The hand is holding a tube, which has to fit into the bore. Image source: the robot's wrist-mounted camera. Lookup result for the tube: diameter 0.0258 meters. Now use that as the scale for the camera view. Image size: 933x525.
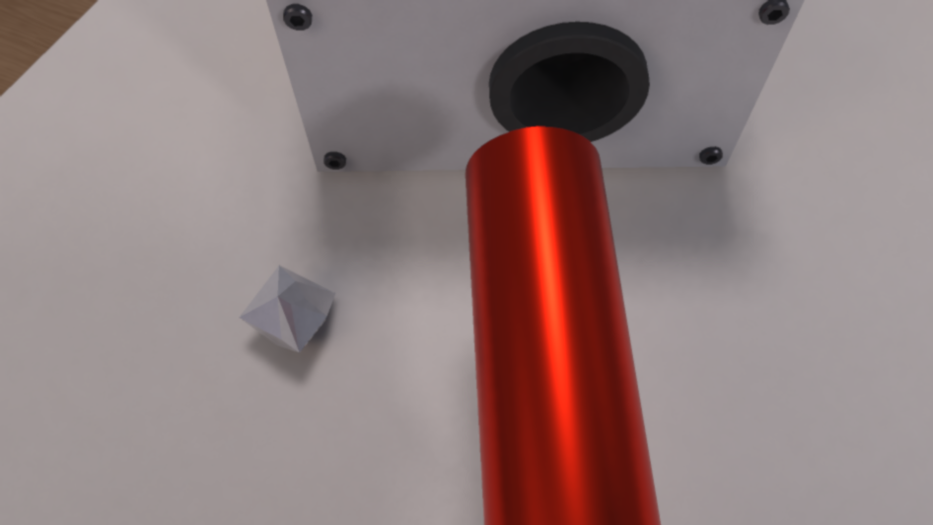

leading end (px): [532, 171]
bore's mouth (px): [568, 97]
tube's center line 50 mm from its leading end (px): [560, 427]
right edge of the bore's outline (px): [629, 90]
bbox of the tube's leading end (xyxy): [465, 127, 600, 209]
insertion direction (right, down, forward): [-0.02, -0.87, 0.50]
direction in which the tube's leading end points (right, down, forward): [-0.05, -0.87, 0.49]
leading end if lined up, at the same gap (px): [580, 201]
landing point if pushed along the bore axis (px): [525, 63]

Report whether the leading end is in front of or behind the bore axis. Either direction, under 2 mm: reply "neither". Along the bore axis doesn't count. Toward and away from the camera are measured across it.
in front

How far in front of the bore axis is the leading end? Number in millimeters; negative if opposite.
11.7

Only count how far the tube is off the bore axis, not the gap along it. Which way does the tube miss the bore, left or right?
left

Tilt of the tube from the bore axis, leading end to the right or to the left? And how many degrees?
left, 2°
